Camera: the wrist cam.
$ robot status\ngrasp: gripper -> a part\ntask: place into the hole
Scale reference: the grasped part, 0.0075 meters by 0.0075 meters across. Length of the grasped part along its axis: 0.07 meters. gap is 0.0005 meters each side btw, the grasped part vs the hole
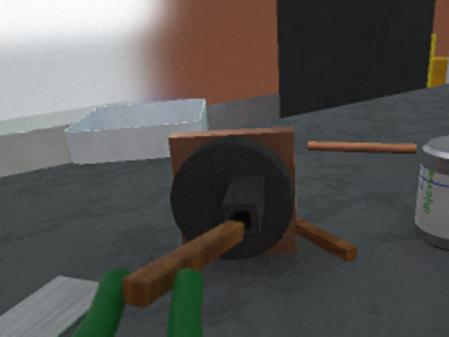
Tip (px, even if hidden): (234, 230)
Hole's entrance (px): (240, 220)
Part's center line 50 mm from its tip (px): (172, 269)
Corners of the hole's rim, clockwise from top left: (229, 211), (250, 210), (251, 229), (231, 230)
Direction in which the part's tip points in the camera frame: [0.36, -0.26, 0.89]
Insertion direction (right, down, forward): [0.12, -0.44, 0.89]
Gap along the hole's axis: 14.6 mm
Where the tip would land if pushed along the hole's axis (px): (239, 216)
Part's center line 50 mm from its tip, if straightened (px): (214, 301)
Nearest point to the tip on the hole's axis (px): (236, 235)
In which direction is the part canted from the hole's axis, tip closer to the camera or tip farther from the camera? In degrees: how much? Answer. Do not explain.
Farther, 6 deg
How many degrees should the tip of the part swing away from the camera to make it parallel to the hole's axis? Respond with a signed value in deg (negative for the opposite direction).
-6
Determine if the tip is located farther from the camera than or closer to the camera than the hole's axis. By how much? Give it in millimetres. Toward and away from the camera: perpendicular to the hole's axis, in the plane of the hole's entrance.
Closer, 1.8 mm
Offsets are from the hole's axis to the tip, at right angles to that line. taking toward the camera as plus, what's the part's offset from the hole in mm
+1.8 mm
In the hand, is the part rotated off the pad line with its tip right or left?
Right
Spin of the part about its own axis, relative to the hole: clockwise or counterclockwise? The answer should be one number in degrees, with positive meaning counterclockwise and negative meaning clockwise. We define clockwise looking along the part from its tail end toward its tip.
-5
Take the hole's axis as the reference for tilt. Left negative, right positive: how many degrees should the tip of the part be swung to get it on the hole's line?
-17°
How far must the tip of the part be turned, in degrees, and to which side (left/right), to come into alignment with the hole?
17 degrees, left
